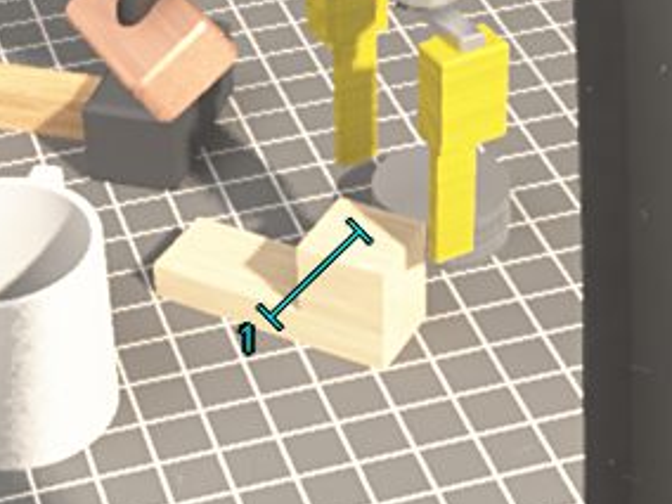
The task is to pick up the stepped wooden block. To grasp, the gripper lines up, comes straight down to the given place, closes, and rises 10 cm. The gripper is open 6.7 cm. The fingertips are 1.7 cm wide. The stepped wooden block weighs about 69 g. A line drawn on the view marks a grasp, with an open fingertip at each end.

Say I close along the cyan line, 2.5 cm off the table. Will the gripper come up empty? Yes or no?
No
